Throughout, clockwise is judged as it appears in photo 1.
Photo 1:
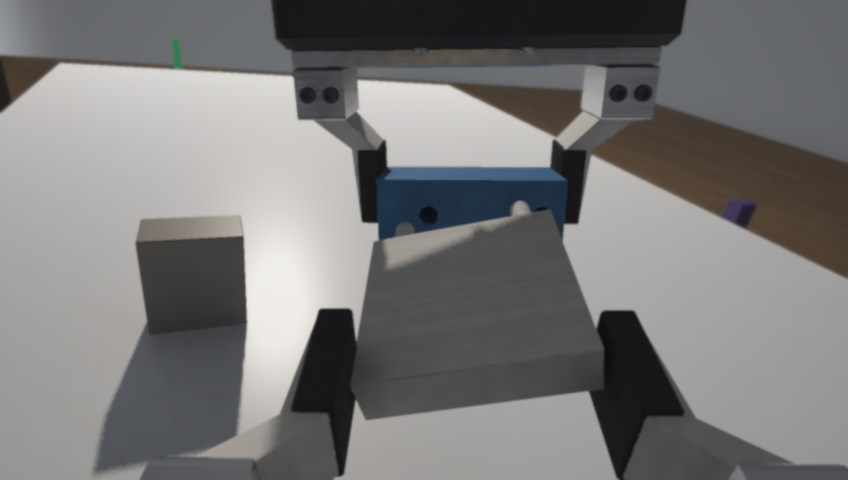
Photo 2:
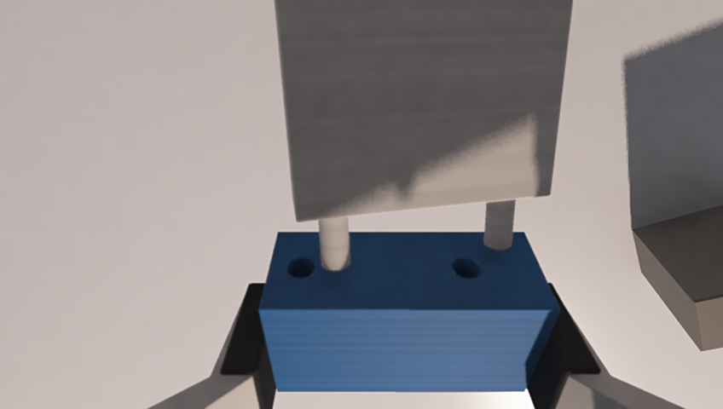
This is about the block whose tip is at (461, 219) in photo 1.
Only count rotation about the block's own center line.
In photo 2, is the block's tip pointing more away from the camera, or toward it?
away

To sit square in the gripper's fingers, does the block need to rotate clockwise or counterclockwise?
clockwise
